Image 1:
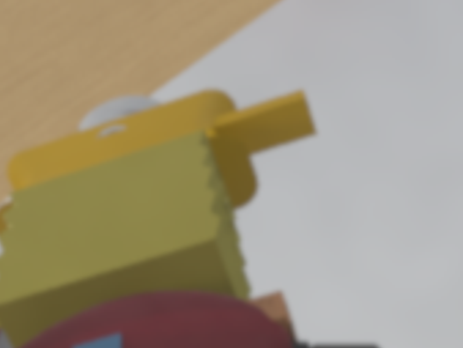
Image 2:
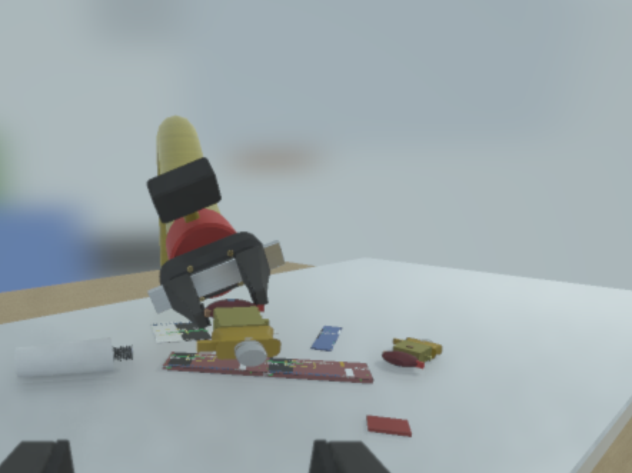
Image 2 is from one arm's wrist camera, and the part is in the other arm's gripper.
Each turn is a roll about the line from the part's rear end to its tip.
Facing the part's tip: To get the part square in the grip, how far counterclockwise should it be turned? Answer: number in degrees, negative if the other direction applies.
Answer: 20
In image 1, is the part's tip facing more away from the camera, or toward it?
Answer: Away
